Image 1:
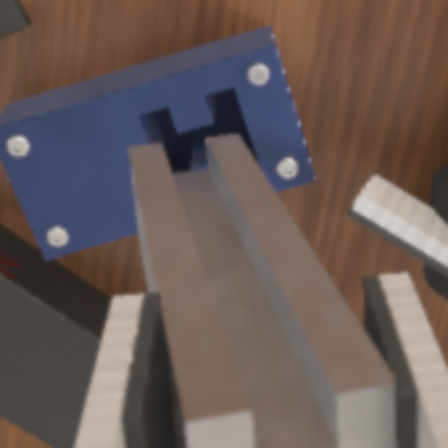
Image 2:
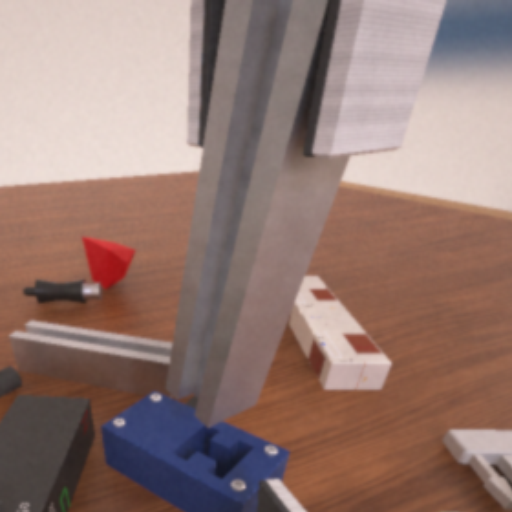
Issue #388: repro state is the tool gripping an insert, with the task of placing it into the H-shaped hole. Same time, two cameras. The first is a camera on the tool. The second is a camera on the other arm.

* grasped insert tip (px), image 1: [189, 192]
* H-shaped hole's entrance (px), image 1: [202, 146]
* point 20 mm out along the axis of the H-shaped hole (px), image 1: [199, 176]
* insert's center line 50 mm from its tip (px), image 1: [227, 295]
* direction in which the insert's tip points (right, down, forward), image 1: [-0.25, -0.32, 0.91]
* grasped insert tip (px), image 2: [210, 396]
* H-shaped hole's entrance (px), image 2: [213, 449]
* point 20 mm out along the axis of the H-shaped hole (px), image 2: [217, 407]
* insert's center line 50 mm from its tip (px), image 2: [250, 248]
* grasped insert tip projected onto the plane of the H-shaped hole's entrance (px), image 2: [206, 448]
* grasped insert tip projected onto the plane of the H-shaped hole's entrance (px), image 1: [193, 154]

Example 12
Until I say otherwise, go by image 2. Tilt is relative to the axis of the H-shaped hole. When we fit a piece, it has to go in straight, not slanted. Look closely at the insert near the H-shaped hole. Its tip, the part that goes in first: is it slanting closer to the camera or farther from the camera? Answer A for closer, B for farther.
B

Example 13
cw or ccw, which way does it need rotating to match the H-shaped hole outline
ccw

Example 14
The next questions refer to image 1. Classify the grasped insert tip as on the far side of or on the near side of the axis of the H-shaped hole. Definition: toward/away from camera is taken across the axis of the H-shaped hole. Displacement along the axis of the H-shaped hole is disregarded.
far side

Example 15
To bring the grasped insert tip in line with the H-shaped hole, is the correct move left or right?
right

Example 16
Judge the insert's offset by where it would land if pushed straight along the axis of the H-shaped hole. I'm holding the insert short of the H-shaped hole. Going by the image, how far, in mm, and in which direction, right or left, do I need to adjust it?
1.8 mm, right
